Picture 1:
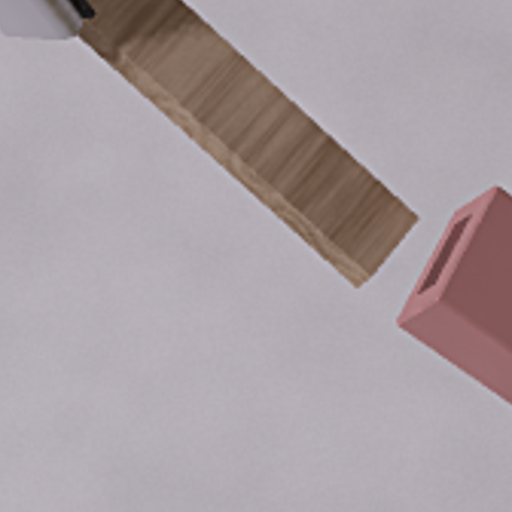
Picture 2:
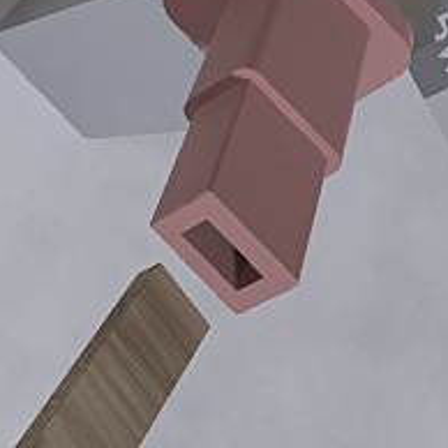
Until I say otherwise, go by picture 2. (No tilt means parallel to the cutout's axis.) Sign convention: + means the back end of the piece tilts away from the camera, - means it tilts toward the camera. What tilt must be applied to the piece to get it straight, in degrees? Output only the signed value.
+2.7
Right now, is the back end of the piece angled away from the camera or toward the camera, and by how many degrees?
Toward the camera, 2.7 degrees
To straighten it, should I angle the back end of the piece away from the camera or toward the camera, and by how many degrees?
Away from the camera, 2.7 degrees
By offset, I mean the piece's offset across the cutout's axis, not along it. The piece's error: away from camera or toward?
Away from the camera.
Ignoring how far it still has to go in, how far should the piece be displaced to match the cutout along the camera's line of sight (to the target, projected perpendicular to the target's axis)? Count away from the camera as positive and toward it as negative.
-7.5 mm
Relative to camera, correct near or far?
Near
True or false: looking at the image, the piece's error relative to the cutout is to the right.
False
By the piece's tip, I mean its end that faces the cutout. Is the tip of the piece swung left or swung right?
It's swung right.
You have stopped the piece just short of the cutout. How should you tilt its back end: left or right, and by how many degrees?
Right, 9.4°
